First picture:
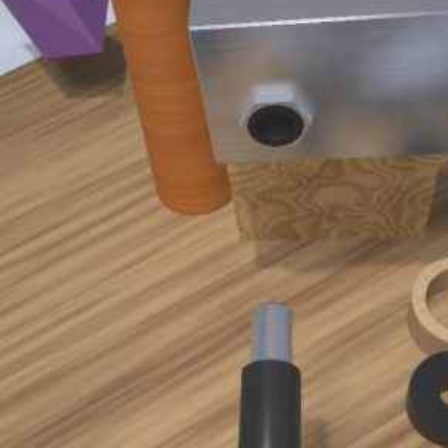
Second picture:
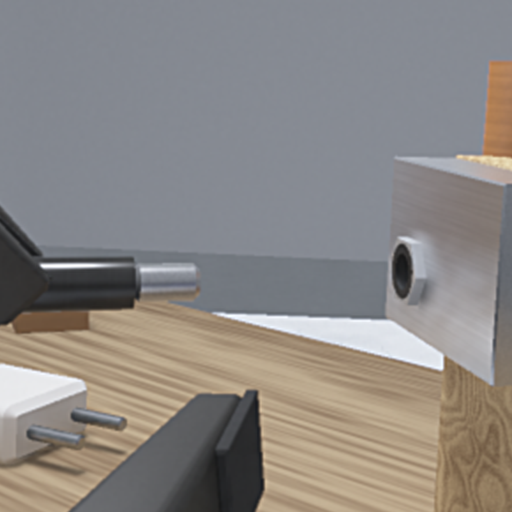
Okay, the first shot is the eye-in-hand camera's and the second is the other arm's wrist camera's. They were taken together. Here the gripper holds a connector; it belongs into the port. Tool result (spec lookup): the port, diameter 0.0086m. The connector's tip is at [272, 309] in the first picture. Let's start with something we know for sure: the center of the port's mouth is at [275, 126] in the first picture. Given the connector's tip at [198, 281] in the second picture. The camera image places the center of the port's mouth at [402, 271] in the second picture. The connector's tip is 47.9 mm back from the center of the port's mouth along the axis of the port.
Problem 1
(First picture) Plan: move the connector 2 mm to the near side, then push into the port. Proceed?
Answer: Yes. It's already straight, so go ahead.
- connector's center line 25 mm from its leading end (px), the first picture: [269, 427]
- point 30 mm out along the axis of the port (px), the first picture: [273, 231]
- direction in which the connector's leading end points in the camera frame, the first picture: [0.04, -0.88, 0.47]
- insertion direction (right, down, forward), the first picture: [0.04, -0.88, 0.47]
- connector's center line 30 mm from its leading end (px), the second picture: [53, 284]
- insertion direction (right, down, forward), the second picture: [0.92, 0.01, 0.38]
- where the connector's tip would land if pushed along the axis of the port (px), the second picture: [401, 277]
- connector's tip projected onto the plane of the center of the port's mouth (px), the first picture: [276, 131]

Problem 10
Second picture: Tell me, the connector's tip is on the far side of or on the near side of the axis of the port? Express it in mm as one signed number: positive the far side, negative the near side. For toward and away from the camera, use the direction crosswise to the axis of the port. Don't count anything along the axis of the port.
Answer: 0

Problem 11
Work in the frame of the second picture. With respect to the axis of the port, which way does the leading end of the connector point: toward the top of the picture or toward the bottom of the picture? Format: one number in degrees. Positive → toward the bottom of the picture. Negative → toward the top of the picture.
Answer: 0.0
